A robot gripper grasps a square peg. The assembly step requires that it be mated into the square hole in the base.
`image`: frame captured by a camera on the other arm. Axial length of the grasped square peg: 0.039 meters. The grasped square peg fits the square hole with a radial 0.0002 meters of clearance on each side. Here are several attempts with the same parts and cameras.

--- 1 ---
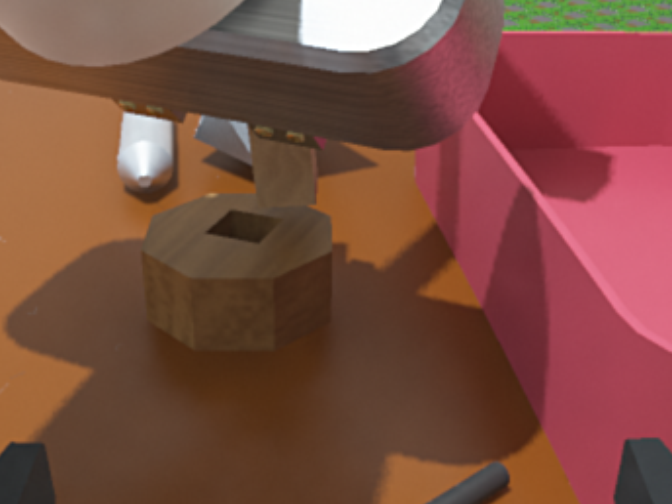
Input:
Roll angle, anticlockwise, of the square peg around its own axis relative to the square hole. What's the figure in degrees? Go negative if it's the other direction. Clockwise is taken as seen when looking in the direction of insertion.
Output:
20

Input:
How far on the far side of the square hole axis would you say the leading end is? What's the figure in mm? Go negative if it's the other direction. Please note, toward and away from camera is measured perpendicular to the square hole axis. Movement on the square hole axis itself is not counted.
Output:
7.7

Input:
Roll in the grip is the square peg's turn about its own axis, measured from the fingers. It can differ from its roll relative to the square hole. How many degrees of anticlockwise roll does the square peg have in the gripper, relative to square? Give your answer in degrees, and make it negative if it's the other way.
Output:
21
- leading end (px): (288, 192)
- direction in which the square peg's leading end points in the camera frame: [0.12, 0.84, 0.53]

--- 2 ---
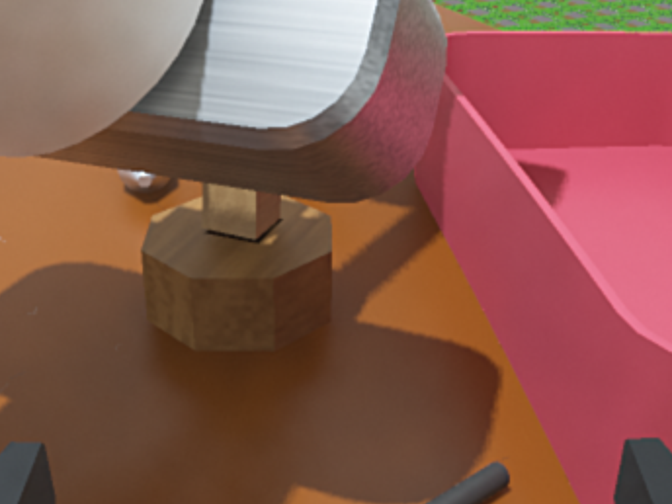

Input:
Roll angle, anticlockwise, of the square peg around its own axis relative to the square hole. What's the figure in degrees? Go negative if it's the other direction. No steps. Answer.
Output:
0

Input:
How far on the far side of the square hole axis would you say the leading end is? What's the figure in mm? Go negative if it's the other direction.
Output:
-1.9

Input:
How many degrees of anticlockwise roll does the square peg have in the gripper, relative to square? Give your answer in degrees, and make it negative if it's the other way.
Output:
0
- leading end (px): (241, 222)
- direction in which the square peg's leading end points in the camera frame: [-0.01, 0.89, 0.46]

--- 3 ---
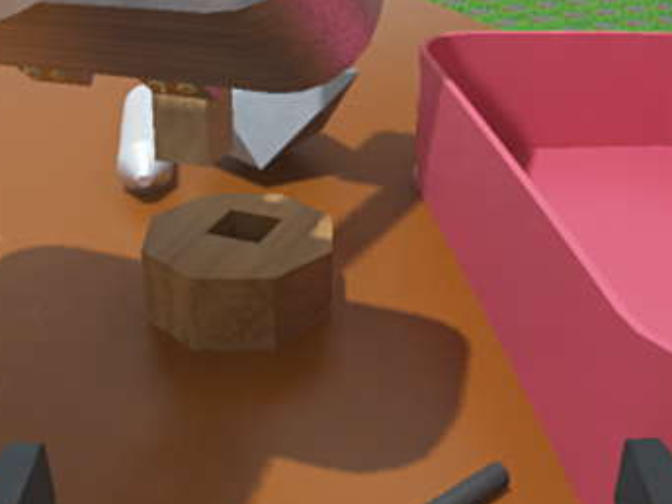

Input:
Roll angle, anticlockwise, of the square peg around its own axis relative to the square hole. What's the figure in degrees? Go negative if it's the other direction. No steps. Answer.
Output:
2

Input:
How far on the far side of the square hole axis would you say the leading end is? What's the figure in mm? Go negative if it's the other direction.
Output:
3.1

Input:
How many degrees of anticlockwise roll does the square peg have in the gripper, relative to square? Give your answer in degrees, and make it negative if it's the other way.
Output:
0
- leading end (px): (194, 155)
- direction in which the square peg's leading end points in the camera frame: [0.02, 0.91, 0.42]

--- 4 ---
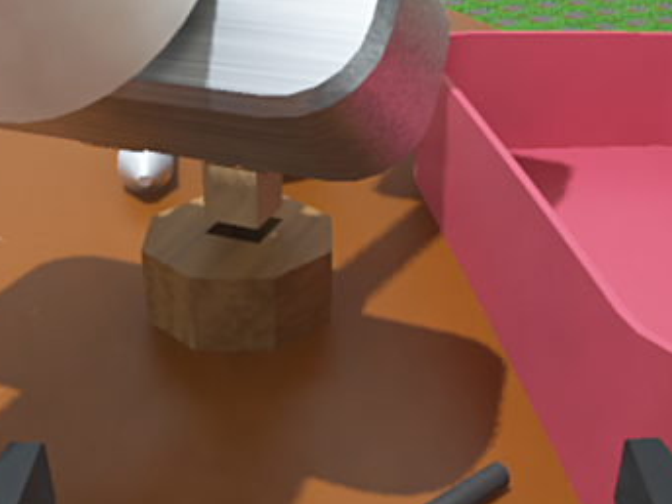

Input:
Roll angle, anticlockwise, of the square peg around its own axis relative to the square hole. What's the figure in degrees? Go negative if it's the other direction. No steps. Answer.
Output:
0

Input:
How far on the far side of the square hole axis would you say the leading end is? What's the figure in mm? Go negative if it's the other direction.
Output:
0.0

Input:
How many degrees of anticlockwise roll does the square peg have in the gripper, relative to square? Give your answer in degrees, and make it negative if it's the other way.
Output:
0
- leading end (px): (243, 212)
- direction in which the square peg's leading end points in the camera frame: [0.02, 0.87, 0.49]

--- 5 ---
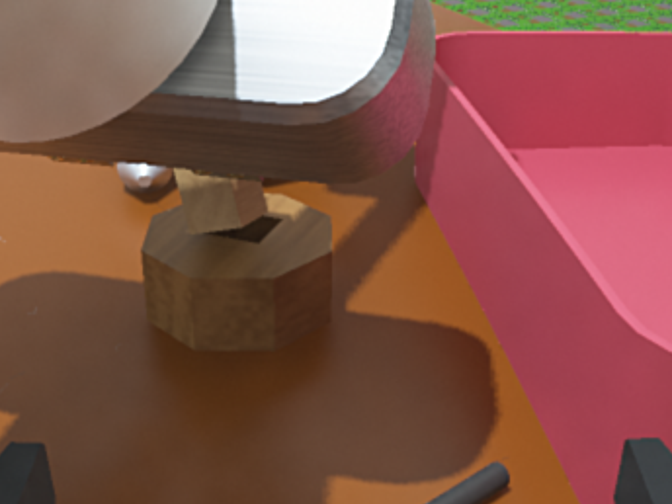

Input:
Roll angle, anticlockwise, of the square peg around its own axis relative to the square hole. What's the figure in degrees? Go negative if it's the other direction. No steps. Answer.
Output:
1

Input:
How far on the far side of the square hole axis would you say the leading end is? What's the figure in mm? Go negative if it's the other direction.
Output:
-5.8

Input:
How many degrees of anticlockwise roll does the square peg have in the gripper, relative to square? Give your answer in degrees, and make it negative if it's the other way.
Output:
-9
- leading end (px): (229, 223)
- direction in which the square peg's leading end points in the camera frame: [0.23, 0.95, 0.22]

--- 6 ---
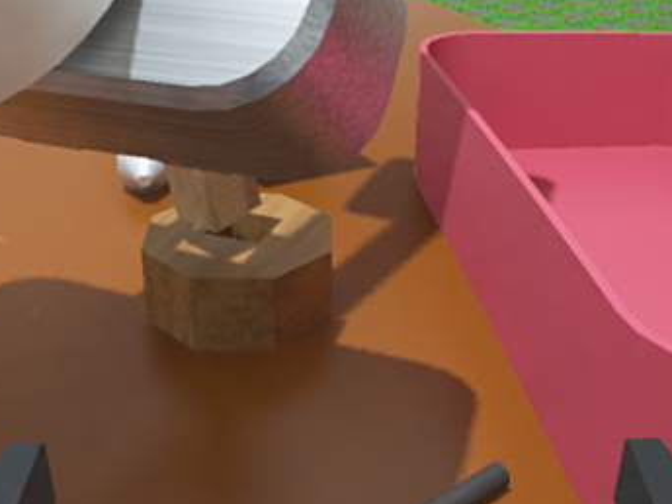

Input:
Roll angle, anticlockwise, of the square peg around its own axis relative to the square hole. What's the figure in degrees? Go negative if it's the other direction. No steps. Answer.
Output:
-22

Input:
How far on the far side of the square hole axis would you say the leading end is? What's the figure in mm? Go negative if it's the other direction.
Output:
-11.6

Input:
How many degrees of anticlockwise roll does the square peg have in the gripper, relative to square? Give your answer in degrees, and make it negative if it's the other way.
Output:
-21
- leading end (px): (219, 210)
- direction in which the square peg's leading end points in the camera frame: [0.19, 0.81, 0.56]

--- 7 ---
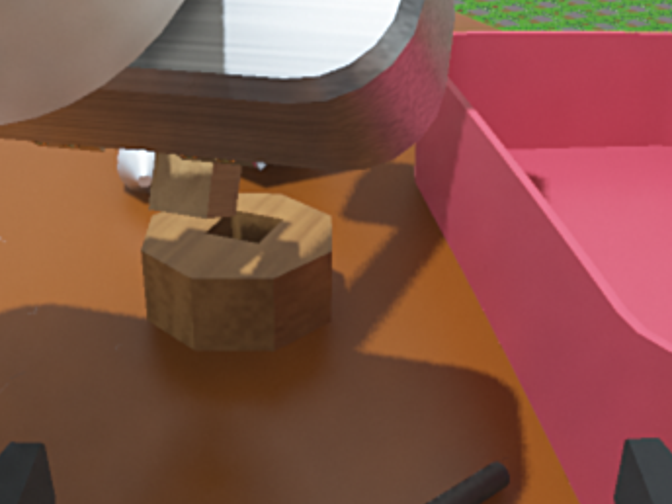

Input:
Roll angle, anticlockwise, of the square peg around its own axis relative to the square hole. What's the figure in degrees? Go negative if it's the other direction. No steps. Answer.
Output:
0

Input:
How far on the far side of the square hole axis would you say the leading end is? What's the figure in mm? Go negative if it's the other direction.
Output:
-26.6

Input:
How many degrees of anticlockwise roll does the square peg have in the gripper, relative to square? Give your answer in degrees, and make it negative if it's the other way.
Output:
-7
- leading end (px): (192, 212)
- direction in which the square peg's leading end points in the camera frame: [-0.11, 0.98, 0.17]

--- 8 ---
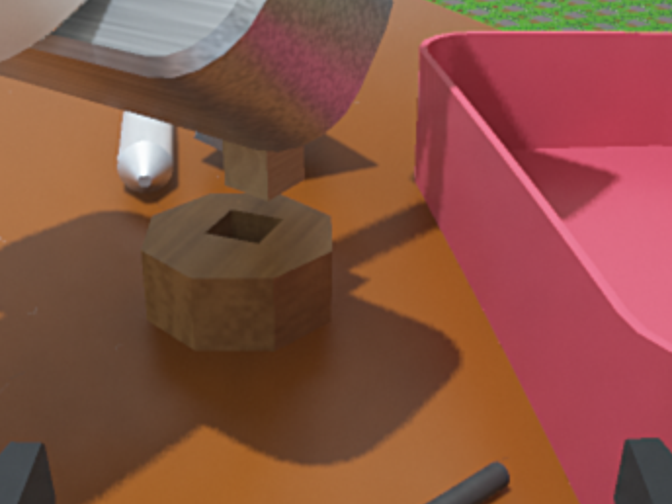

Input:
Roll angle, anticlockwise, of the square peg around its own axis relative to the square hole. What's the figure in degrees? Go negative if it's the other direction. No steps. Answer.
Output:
-15

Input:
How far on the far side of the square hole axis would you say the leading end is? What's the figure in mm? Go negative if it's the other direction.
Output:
12.3

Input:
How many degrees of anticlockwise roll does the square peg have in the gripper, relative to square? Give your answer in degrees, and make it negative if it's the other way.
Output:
0
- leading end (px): (264, 182)
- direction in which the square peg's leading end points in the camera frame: [0.04, 0.84, 0.54]
